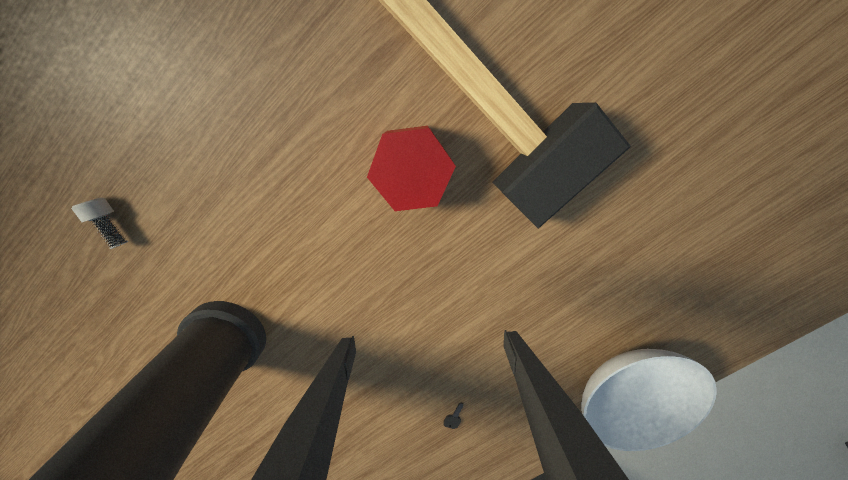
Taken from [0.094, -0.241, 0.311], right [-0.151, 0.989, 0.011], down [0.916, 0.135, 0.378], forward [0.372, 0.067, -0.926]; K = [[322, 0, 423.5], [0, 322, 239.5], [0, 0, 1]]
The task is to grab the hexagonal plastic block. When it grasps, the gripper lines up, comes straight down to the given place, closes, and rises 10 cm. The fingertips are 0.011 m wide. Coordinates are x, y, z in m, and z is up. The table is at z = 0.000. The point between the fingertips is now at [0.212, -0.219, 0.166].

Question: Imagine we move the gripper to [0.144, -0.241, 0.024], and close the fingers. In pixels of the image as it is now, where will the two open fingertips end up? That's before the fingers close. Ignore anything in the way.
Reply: [365, 170] and [459, 167]

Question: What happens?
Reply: It's held firmly, and lifts cleanly.
